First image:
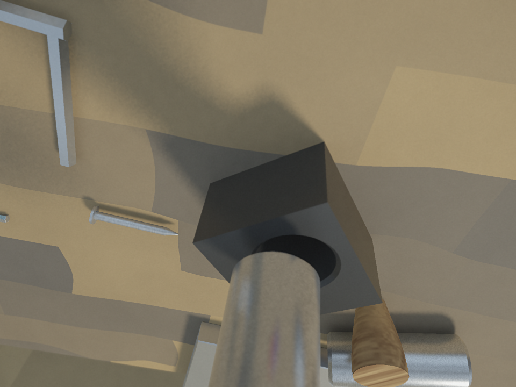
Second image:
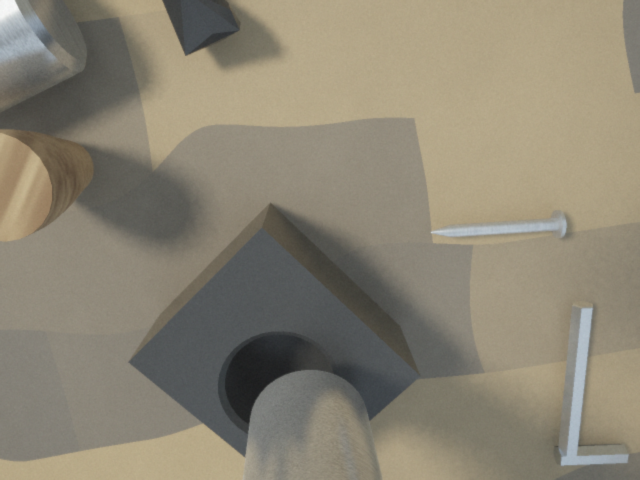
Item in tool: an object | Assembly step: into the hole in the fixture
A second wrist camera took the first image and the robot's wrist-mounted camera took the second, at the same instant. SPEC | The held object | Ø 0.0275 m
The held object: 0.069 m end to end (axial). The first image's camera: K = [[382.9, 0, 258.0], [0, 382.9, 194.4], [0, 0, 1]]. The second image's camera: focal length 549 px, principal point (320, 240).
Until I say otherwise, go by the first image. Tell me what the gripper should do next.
Shift the object 6 mm right and 5 mm to the far side. Then slide it straight in.
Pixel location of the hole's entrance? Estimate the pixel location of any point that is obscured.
(294, 265)
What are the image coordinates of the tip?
(275, 276)
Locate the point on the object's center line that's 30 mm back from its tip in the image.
(266, 370)
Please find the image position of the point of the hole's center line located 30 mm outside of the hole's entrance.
(292, 350)
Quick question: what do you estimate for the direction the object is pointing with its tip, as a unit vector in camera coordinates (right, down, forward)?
[0.12, -0.65, 0.75]
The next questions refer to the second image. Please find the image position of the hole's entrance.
(279, 388)
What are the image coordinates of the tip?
(308, 417)
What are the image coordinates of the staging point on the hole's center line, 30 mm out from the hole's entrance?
(272, 466)
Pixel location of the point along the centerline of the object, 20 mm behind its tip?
(312, 475)
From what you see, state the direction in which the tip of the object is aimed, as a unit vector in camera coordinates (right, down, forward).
[-0.05, -0.27, 0.96]
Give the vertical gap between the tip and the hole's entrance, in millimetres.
9 mm
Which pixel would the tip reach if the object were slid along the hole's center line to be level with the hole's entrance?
(308, 398)
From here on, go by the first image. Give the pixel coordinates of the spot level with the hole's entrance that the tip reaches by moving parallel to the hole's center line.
(277, 254)
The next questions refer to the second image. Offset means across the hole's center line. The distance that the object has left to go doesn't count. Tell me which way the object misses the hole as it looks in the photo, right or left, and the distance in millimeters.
Right, 7 millimeters
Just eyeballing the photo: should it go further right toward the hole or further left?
It should go further left.
